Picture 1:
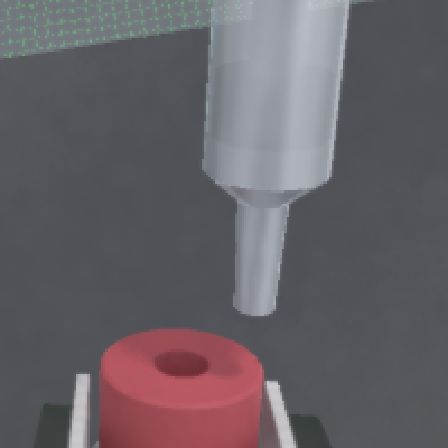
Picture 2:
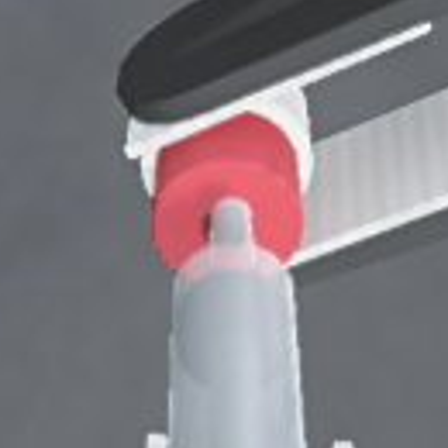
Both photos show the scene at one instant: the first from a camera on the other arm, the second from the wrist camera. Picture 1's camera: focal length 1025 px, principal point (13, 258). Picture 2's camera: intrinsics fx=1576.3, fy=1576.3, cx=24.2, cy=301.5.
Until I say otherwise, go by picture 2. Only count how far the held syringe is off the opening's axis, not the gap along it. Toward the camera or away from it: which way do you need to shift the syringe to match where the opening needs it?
Away

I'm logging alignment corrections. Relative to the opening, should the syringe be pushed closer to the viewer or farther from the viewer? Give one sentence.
It should be pushed farther from the viewer.

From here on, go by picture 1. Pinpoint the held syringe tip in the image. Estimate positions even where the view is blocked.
(254, 307)

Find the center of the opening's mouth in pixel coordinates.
(181, 363)

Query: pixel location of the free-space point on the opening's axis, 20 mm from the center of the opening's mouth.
(190, 189)

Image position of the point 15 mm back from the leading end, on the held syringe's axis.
(266, 165)

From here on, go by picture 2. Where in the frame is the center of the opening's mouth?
(227, 227)

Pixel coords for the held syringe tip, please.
(230, 213)

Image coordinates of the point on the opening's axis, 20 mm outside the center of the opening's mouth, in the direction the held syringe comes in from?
(229, 332)

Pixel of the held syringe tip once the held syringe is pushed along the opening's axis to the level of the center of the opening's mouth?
(229, 170)

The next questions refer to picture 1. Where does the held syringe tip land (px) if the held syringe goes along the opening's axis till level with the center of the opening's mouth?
(247, 383)
